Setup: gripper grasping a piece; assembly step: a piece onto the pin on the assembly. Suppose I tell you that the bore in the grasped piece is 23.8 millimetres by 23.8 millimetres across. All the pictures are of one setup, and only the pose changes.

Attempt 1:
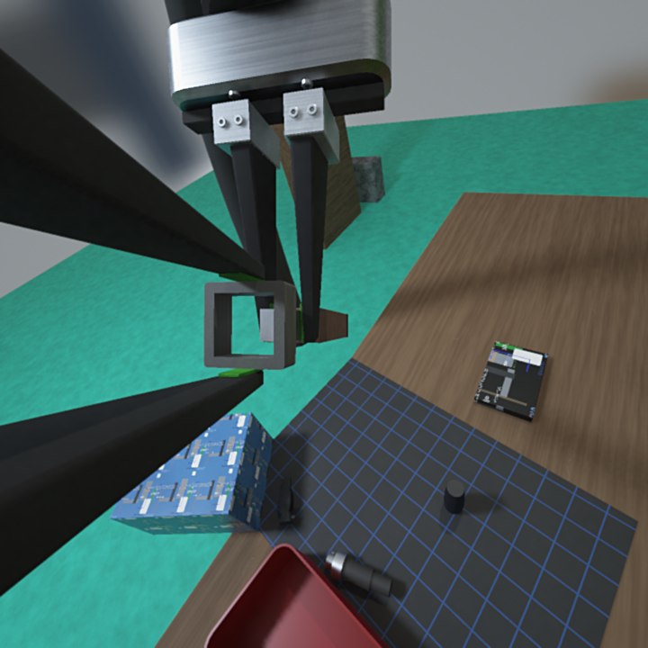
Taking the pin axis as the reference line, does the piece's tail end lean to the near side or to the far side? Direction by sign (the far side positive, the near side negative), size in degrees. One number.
0

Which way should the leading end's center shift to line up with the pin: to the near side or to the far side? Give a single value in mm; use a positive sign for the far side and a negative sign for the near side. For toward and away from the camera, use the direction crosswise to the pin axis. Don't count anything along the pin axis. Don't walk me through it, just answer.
0.0

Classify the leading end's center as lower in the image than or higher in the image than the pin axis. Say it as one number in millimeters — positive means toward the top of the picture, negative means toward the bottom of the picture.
0.0
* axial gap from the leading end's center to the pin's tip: 17.9 mm

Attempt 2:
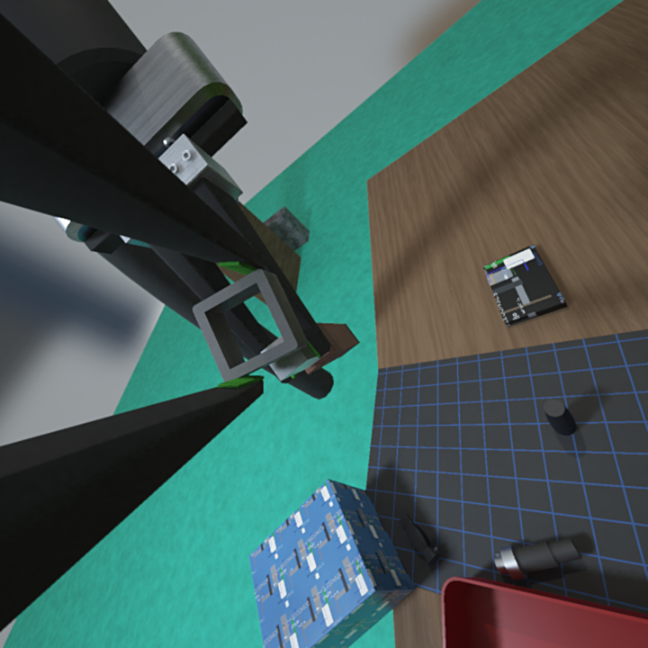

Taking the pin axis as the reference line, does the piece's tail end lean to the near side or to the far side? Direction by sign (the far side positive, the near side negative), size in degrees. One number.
0

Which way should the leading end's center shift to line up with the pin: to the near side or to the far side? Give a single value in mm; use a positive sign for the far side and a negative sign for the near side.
-6.2

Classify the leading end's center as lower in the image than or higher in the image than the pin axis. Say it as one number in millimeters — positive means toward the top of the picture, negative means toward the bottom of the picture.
13.7
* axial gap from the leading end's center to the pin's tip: 7.7 mm

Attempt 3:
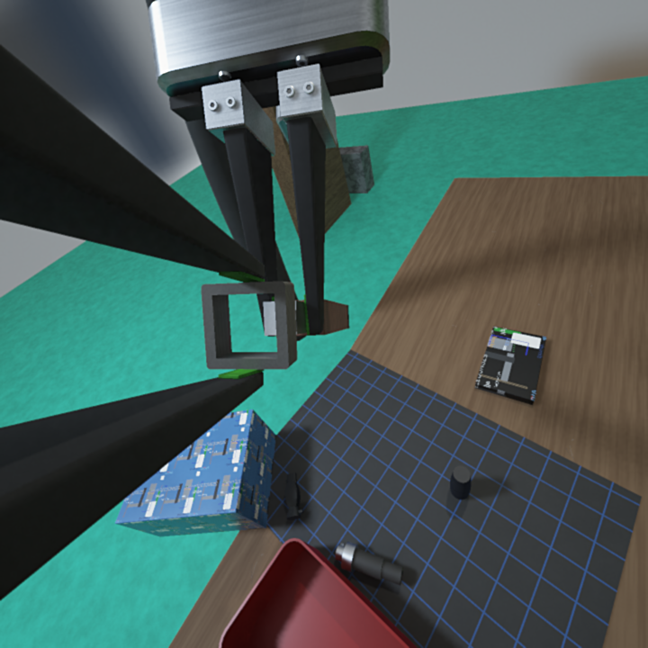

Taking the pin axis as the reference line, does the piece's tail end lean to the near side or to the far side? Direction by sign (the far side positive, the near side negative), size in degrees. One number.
-3

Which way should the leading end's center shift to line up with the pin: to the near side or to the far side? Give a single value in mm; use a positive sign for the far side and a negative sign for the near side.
-4.7

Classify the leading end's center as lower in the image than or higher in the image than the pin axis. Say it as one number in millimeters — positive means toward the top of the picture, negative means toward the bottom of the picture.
-1.8
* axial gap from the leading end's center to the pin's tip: 13.0 mm

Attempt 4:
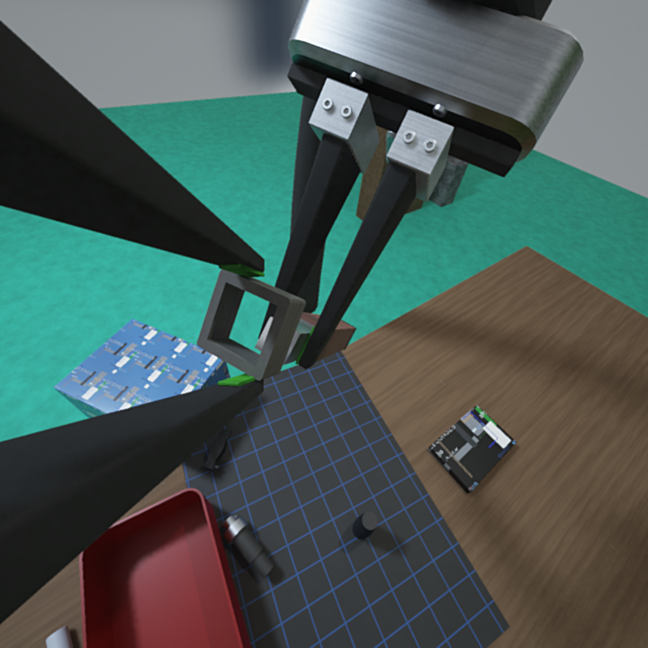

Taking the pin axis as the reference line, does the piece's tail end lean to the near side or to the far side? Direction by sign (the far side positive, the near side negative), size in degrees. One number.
9

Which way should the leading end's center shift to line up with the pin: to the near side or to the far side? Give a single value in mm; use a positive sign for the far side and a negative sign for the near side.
-4.7

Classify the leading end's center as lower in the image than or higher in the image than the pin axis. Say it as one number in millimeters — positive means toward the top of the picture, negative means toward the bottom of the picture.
7.6
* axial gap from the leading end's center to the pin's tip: 5.5 mm

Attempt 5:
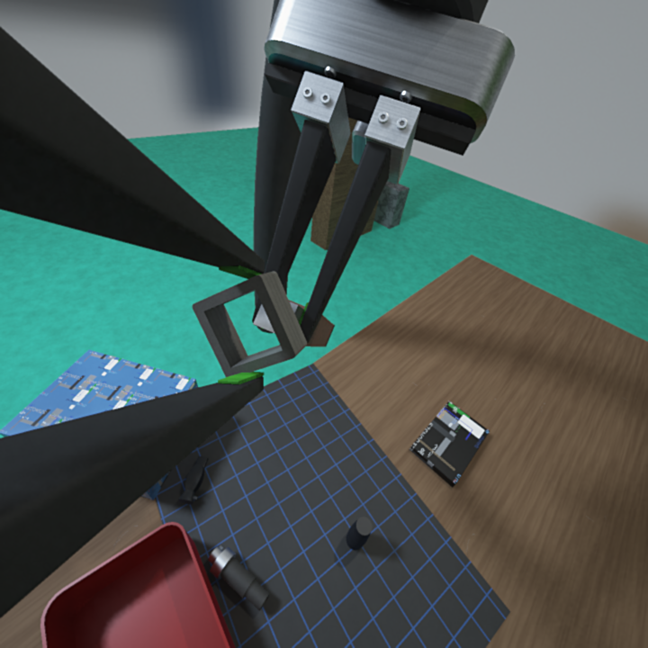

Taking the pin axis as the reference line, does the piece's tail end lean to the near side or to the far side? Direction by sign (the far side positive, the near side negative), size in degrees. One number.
4

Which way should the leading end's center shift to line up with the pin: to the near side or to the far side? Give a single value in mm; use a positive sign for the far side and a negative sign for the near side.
-3.1

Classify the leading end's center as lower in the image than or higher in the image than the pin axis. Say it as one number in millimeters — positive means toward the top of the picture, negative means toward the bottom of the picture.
-4.8
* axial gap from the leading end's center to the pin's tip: 8.2 mm

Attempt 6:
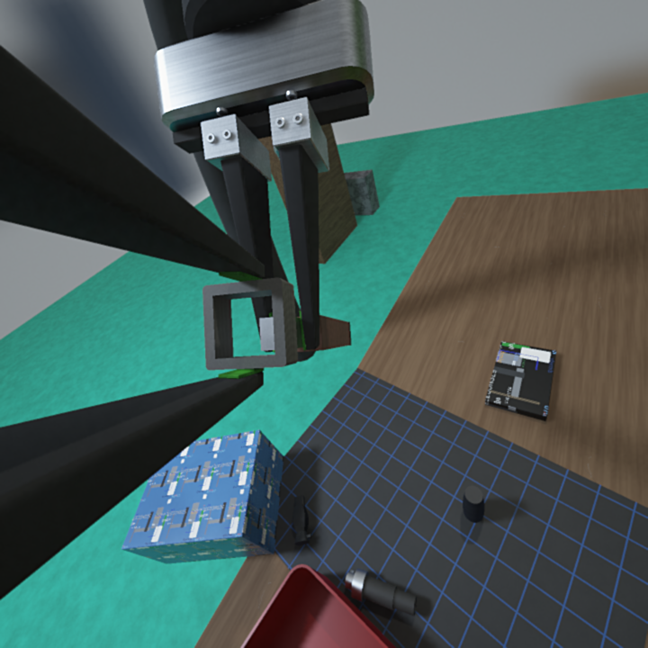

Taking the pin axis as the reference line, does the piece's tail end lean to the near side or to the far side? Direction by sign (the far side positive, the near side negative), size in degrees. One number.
0

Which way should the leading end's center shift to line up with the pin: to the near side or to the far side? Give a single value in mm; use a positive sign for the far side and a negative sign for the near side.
-0.3

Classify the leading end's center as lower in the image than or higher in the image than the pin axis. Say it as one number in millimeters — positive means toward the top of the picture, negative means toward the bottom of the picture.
2.9
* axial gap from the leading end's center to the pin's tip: 16.8 mm

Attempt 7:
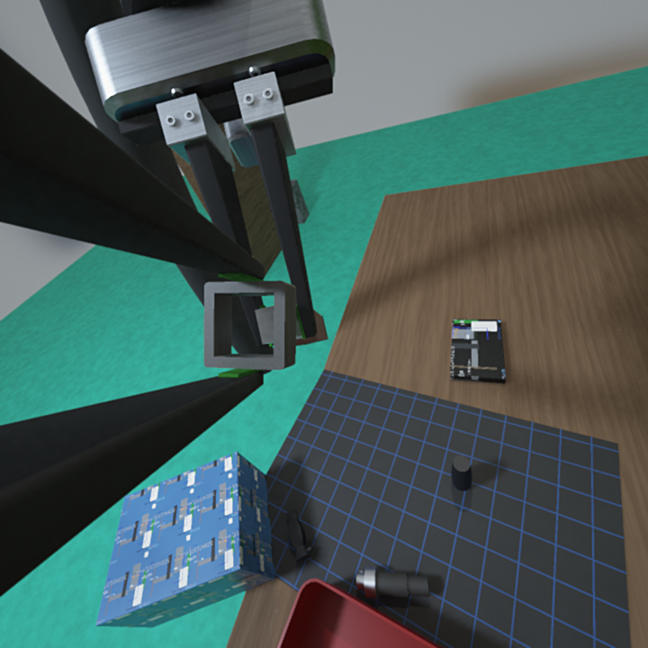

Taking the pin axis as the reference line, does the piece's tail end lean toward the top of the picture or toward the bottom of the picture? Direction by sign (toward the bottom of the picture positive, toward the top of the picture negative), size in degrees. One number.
2

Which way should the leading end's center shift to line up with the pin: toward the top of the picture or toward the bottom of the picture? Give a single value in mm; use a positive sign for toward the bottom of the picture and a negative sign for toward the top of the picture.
-1.2

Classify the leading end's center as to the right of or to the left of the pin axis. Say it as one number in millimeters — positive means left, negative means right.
5.3

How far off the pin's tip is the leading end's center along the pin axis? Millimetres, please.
Can't tell exactly when looking along the axis: roughly 1 to 15 mm. A look from the side would settle it.

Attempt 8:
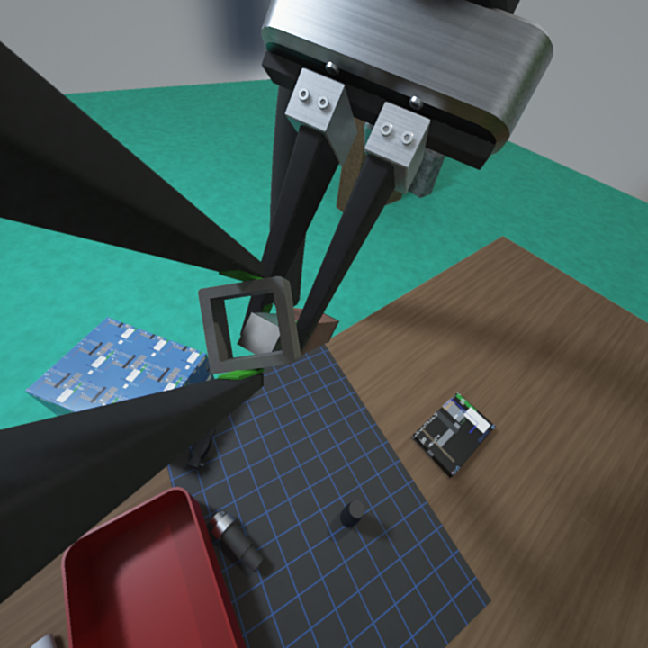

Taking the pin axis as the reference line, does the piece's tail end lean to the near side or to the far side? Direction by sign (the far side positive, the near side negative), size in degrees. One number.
-5

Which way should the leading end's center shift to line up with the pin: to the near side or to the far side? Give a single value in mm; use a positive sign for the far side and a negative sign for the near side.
0.8

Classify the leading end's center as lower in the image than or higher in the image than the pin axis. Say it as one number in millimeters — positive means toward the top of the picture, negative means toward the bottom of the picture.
5.0
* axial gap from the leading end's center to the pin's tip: 3.1 mm
